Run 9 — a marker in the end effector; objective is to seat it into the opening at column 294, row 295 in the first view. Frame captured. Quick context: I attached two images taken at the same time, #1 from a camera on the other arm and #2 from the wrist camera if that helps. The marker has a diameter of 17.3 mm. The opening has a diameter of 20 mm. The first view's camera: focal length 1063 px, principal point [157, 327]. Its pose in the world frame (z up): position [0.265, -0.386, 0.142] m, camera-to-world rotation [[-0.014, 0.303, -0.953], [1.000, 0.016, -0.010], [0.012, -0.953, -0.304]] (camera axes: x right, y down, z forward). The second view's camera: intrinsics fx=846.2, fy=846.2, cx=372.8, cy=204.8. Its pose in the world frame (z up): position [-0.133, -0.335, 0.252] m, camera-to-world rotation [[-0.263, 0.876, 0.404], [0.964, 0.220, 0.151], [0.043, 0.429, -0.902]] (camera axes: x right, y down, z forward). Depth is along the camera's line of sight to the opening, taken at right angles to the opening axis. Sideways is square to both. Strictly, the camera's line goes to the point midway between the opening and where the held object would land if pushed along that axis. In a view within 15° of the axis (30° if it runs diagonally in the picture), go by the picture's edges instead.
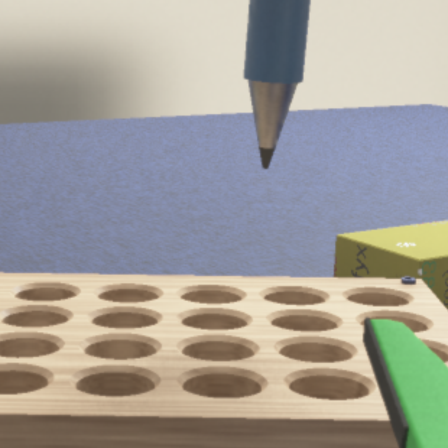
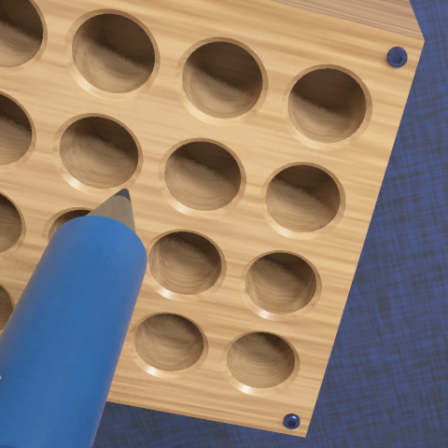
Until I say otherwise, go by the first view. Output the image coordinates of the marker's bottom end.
[265, 168]
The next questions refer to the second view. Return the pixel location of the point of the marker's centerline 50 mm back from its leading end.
[64, 339]
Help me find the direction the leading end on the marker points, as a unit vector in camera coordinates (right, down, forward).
[-0.07, -0.47, 0.88]
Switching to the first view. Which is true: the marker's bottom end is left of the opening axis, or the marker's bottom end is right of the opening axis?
Left
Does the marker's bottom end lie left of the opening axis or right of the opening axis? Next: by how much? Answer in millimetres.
Left, 10.9 mm
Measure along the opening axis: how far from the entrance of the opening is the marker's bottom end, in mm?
43.0 mm
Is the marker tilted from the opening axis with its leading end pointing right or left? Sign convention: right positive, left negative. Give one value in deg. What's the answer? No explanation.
-3
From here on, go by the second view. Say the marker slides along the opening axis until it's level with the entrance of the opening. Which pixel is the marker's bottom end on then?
[162, 121]
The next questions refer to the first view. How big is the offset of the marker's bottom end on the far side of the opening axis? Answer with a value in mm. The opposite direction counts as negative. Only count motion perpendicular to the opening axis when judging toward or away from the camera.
-14.8
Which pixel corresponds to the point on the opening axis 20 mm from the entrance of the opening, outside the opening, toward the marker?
[297, 234]
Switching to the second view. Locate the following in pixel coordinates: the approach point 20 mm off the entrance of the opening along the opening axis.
[211, 109]
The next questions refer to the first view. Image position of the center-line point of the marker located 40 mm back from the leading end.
[277, 29]
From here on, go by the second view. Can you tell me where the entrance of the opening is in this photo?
[221, 82]
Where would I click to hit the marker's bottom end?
[124, 192]
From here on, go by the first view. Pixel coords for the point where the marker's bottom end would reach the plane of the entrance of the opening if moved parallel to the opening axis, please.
[259, 306]
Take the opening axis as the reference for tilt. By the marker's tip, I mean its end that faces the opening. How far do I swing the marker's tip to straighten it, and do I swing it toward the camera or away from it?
2°, toward the camera
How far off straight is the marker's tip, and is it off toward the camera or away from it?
2°, away from the camera
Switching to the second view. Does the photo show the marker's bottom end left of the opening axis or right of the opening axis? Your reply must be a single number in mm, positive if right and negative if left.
-9.0
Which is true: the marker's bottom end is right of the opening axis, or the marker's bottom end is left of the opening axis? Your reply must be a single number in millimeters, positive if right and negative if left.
-9.0
